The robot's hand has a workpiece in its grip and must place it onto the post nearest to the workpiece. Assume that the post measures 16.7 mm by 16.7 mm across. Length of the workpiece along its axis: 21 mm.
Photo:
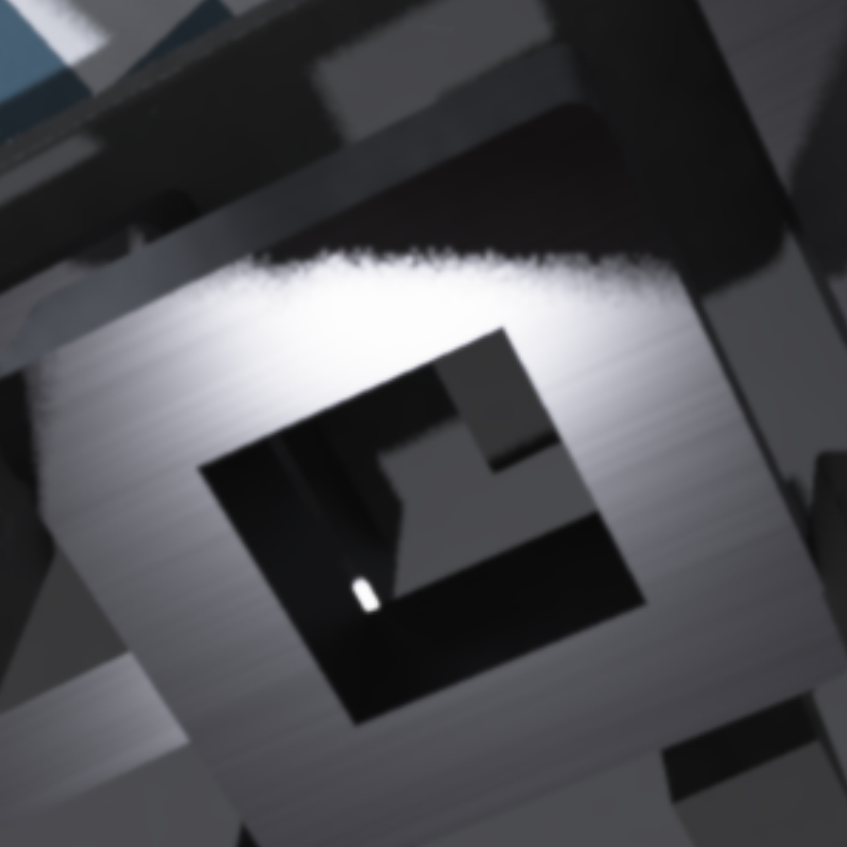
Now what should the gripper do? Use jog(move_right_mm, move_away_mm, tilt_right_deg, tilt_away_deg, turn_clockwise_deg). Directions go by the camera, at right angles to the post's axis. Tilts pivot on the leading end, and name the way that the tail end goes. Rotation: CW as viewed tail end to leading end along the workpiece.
jog(9.6, -4.4, 0, -6, -1)
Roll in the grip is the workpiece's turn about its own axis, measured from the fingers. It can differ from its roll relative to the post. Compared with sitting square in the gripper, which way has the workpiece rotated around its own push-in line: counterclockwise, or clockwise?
It has rotated counterclockwise, by 26.8 degrees.
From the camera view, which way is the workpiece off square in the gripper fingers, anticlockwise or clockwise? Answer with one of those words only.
anticlockwise
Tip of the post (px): (531, 365)
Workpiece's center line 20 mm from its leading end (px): (425, 531)
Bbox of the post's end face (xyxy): [414, 249, 647, 475]
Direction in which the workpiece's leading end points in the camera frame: [0.02, -0.43, 0.90]
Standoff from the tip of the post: 7.8 mm
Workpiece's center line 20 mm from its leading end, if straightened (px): (425, 507)
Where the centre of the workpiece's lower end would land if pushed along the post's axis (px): (432, 410)
